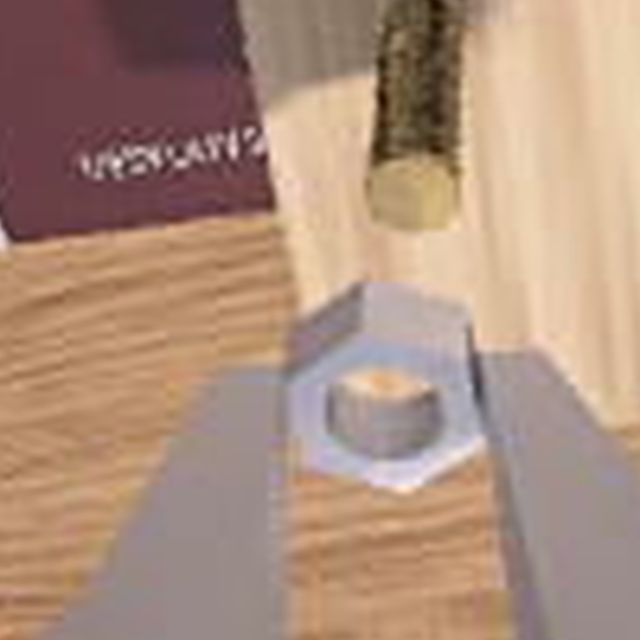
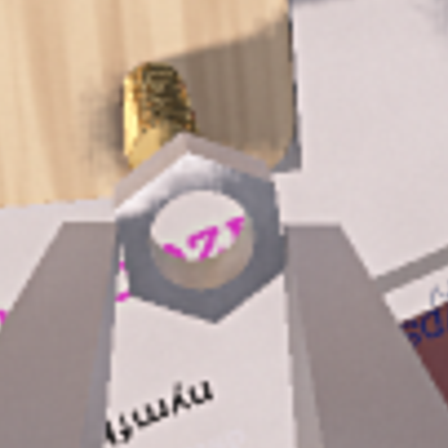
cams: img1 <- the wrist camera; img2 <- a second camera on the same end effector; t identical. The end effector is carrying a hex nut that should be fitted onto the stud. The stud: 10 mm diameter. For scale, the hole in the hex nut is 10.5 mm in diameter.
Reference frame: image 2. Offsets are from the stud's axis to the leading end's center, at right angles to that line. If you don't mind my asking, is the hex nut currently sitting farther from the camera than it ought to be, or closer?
closer
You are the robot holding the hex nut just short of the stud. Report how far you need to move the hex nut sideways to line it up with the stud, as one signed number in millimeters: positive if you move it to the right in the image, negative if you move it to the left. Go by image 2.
-1.9 mm
